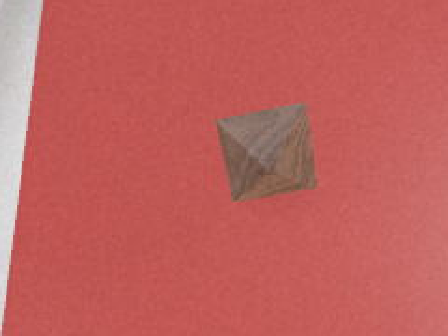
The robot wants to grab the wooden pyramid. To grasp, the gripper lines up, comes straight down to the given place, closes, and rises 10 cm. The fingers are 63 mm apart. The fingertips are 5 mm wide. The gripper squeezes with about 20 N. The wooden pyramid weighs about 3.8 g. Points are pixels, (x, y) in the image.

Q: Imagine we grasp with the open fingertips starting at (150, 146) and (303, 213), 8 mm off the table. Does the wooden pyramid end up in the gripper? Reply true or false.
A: false
